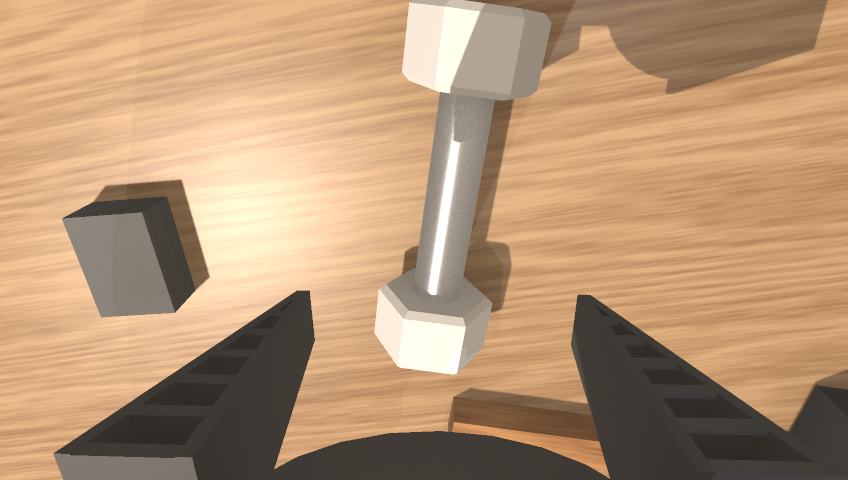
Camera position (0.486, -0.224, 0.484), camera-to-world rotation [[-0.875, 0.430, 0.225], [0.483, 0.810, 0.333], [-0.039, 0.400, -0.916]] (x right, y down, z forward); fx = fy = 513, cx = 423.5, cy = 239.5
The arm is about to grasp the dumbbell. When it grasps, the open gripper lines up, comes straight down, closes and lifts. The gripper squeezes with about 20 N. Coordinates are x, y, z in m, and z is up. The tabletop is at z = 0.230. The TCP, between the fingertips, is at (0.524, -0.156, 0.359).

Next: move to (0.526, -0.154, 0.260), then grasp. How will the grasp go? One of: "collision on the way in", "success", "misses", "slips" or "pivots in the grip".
slips

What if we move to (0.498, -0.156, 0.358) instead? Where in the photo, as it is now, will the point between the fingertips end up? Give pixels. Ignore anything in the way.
(525, 277)

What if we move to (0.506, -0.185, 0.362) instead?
(449, 207)

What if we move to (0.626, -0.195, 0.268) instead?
(210, 234)

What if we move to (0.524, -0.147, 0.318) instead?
(454, 274)

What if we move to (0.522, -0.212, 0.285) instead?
(377, 97)

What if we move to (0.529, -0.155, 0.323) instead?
(431, 270)

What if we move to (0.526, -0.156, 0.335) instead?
(435, 281)

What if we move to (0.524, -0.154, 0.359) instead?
(445, 323)
